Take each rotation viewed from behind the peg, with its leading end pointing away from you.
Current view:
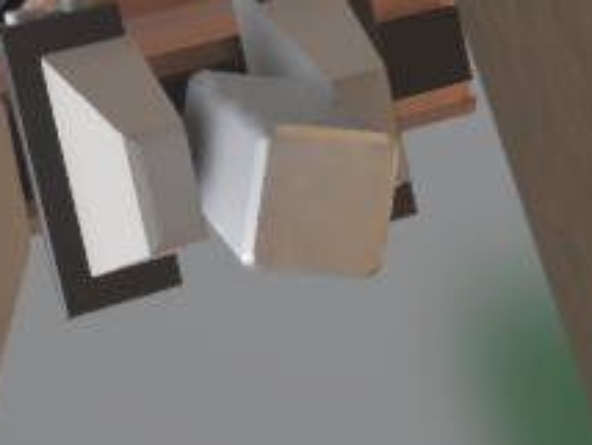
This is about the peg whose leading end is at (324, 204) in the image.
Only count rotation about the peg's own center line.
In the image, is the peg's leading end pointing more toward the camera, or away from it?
toward
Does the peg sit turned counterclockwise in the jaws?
yes
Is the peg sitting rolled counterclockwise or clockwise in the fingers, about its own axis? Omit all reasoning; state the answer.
counterclockwise
